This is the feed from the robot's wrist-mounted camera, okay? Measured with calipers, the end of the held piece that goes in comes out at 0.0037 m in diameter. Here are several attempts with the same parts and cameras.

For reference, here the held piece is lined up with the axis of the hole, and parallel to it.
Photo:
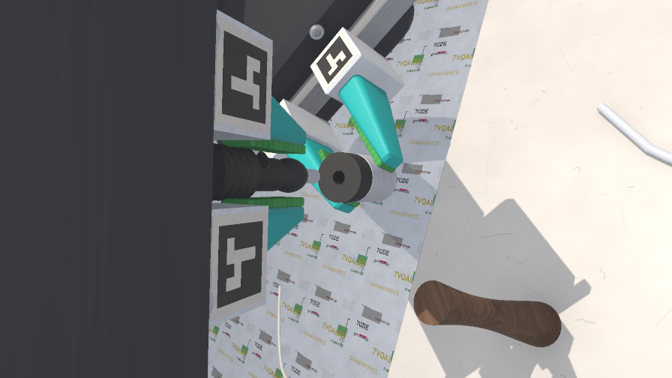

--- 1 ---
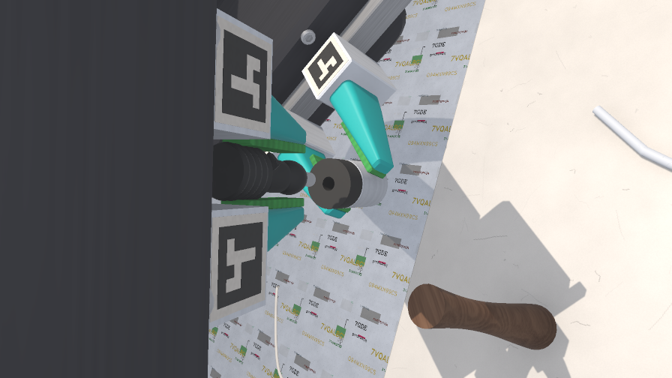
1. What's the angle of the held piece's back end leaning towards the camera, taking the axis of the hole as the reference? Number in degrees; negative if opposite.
8
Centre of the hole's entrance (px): (328, 183)

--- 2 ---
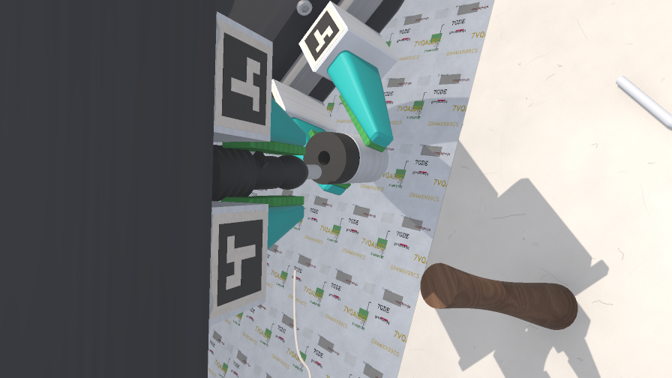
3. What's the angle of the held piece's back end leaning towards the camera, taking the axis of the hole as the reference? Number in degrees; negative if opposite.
0
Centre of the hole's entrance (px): (324, 158)

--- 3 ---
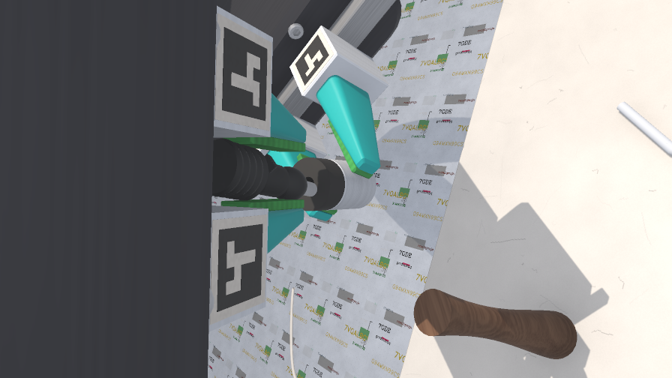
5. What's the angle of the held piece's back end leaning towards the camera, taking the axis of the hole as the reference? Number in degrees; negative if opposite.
8
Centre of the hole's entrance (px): (308, 184)

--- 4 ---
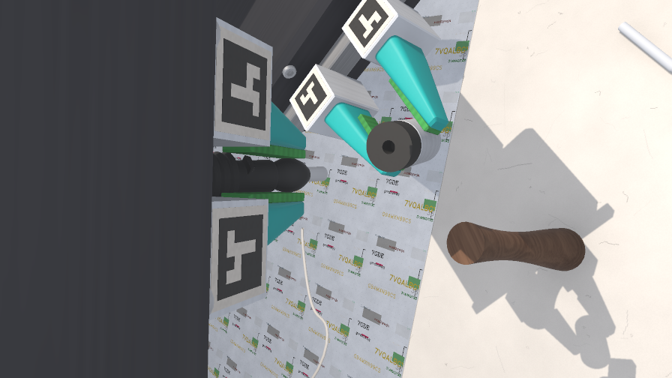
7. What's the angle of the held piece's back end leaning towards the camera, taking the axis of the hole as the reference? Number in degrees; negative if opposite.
-15
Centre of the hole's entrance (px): (388, 147)

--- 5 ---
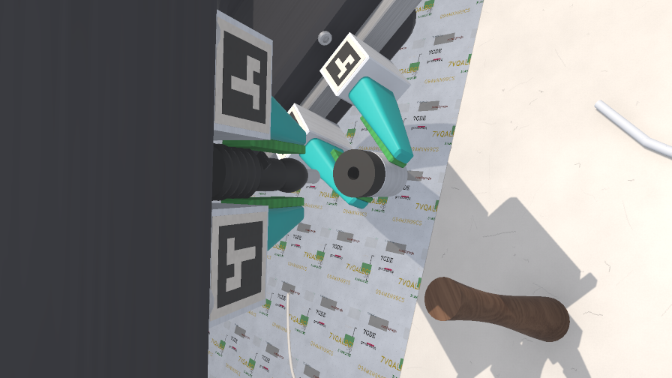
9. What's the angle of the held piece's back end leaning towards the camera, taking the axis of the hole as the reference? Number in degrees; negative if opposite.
0
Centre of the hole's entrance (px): (353, 173)

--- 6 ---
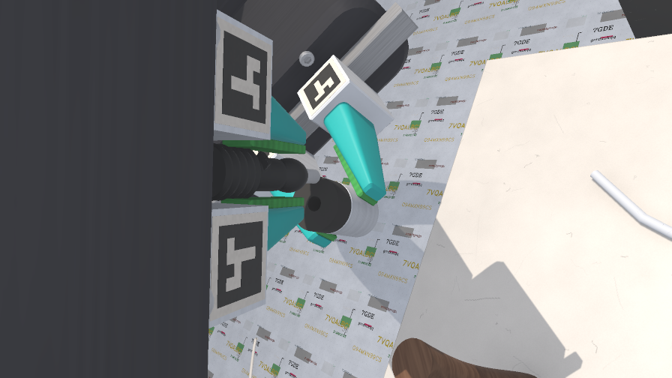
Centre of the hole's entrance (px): (314, 203)

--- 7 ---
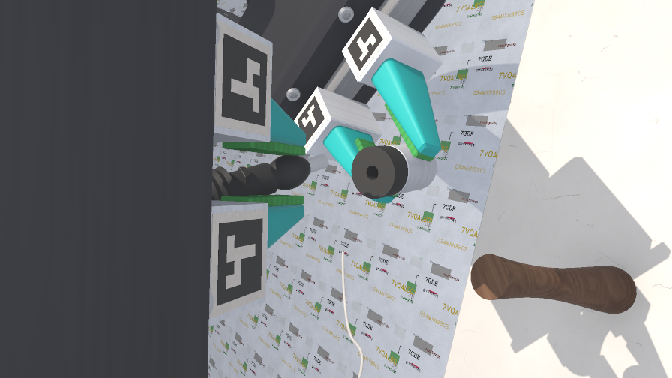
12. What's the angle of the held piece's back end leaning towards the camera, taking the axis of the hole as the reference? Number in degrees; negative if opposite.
-14
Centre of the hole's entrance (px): (372, 172)
